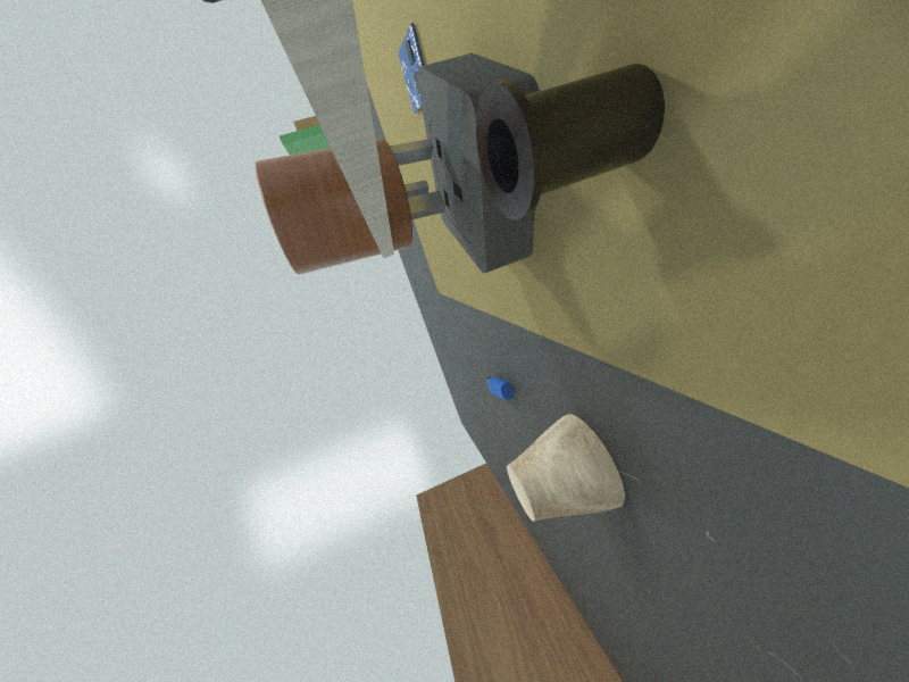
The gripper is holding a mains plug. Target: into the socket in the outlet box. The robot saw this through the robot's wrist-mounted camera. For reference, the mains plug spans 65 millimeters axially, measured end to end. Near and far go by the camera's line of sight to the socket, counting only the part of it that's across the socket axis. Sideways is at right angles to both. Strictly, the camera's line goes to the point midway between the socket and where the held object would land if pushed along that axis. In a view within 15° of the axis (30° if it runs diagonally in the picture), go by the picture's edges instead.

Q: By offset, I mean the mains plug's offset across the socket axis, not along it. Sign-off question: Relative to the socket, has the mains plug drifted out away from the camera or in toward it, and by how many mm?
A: Out away from the camera, 3 mm

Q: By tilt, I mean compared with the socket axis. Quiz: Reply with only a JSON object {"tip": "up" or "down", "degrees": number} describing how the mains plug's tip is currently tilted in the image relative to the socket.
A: {"tip": "down", "degrees": 5}

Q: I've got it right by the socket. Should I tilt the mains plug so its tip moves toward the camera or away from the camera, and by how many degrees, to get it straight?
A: Tip toward the camera, 2°
